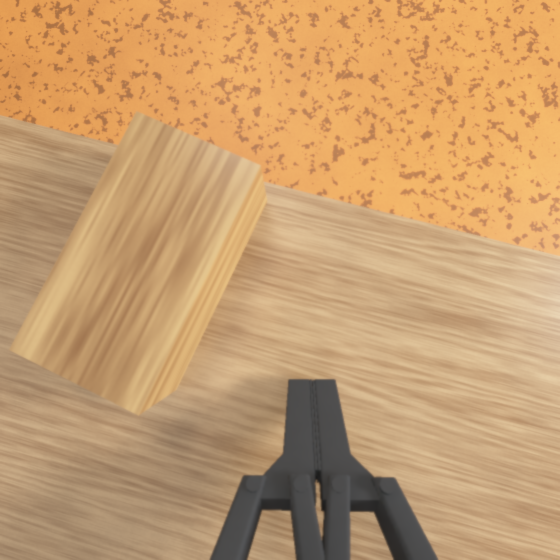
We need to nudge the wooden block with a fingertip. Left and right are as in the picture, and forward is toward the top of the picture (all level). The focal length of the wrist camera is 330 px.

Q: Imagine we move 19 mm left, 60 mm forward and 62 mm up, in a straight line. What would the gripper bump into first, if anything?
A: Nothing
